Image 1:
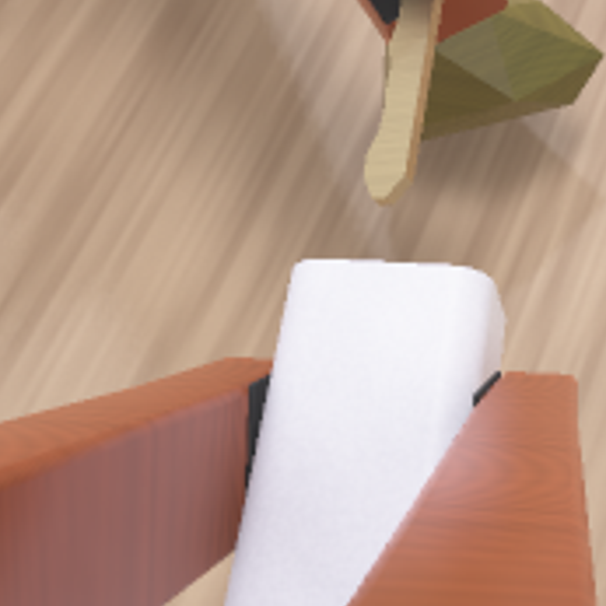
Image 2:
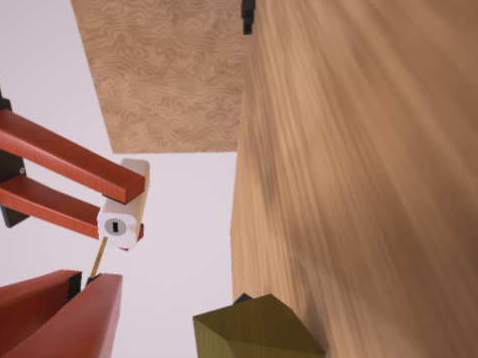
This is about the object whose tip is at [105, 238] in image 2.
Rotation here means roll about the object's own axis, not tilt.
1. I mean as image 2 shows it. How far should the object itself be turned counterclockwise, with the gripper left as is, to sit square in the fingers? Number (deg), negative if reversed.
18
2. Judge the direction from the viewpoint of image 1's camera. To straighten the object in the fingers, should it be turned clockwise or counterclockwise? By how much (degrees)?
clockwise, 18°
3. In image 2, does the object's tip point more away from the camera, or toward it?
away
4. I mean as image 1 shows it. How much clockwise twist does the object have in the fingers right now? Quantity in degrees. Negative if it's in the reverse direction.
-18
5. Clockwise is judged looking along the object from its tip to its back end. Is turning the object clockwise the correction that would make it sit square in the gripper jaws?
yes
